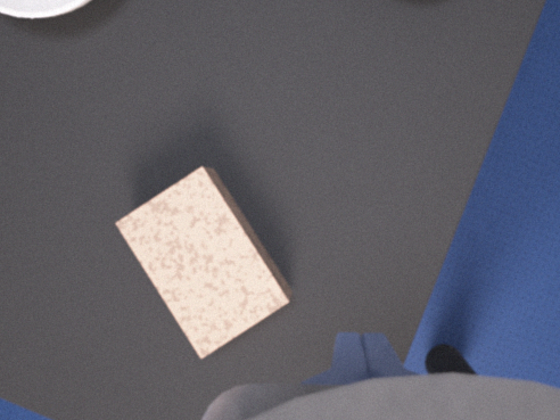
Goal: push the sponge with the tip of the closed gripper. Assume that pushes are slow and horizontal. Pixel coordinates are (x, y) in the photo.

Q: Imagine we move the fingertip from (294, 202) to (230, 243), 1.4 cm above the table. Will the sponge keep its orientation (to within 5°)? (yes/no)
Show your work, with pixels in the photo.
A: In the photo, it goes mostly left.
The center of mass is at (207, 258).
The push's line passes through the center of mass.
Pushing left, through the center of mass, slides it with almost no turn.
Answer: yes
